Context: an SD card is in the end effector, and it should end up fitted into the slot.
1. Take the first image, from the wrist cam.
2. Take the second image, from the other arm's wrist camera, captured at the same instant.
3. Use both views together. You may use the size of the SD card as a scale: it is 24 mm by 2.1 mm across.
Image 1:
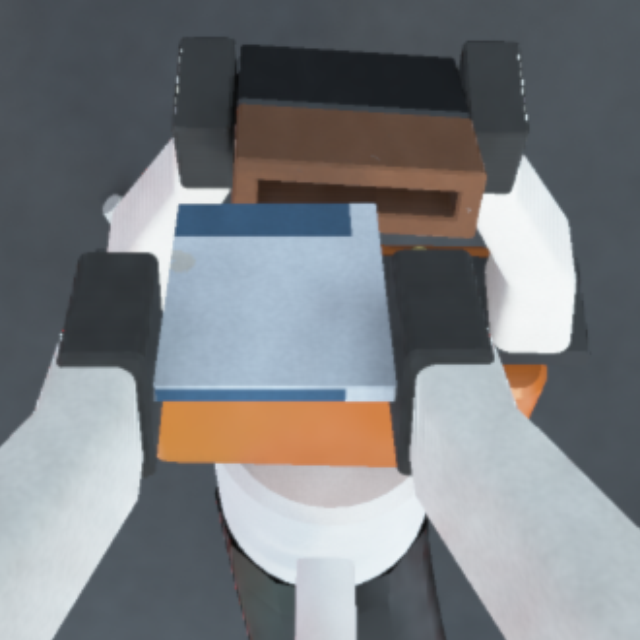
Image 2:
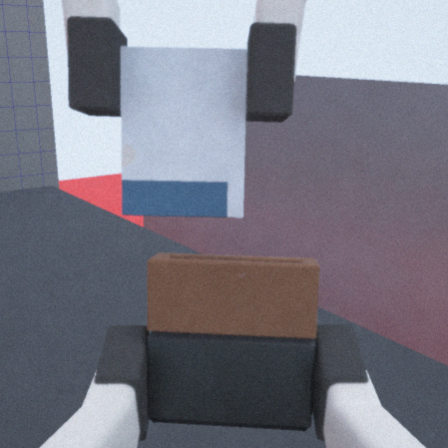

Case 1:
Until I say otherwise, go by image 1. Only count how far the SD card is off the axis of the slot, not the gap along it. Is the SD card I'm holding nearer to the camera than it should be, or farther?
It's nearer than it should be.
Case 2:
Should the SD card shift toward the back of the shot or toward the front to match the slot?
Toward the back
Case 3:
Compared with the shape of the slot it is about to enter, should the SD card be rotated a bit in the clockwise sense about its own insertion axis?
Yes
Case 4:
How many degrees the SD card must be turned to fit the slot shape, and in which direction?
5° clockwise
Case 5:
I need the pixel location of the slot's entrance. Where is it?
(357, 200)
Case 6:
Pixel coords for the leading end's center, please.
(276, 209)
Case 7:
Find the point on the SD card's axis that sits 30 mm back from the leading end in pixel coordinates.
(275, 380)
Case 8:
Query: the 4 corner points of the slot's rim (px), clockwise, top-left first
(258, 181), (459, 193), (454, 219), (256, 207)
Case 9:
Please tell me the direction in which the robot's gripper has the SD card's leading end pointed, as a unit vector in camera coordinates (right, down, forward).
[0.01, -0.53, 0.85]
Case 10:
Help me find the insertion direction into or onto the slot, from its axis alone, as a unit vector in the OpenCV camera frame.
[0.00, -0.54, 0.84]
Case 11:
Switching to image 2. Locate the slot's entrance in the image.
(234, 258)
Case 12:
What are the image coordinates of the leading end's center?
(182, 216)
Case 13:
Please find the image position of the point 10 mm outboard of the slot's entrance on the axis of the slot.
(235, 207)
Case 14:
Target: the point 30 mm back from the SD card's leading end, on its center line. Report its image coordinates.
(184, 59)
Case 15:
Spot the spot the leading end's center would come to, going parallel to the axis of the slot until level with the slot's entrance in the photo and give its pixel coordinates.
(182, 254)
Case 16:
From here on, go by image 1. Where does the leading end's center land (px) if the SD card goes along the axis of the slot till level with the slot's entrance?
(276, 174)
